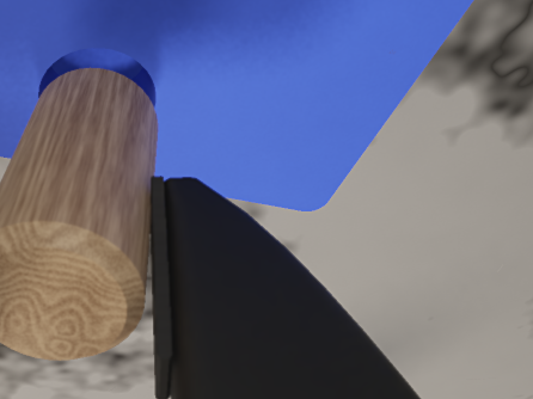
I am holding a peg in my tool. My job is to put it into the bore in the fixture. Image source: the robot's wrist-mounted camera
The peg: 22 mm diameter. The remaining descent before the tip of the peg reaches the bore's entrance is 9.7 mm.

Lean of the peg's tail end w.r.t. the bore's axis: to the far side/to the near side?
near side
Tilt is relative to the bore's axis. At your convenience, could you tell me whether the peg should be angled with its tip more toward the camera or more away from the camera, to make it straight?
Toward
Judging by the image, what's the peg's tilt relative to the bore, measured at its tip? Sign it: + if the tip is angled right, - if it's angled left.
7°
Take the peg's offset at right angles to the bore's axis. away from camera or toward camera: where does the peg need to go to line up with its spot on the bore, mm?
away from camera, 2.2 mm
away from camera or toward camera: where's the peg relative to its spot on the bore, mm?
toward camera, 2.2 mm
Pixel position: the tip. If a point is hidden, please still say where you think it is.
[97, 121]
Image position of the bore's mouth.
[97, 99]
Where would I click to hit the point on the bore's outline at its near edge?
[97, 48]
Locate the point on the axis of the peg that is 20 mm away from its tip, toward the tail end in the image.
[82, 180]
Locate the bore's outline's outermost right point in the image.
[156, 99]
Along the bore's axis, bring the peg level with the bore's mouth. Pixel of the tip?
[97, 89]
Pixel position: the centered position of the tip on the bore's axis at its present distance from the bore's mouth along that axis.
[98, 131]
